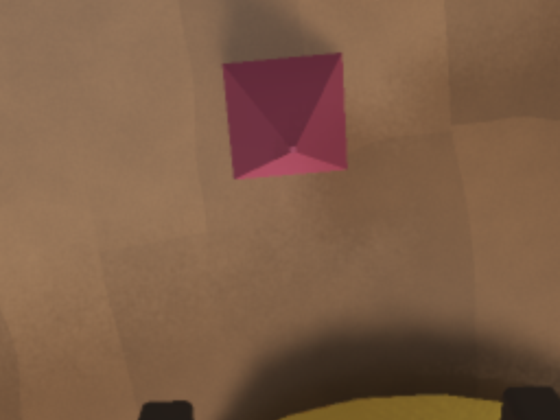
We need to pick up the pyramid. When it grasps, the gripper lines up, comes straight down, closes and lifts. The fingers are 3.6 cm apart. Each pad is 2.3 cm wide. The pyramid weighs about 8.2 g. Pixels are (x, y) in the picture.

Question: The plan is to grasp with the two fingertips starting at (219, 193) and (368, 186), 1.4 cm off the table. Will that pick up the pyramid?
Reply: Yes.
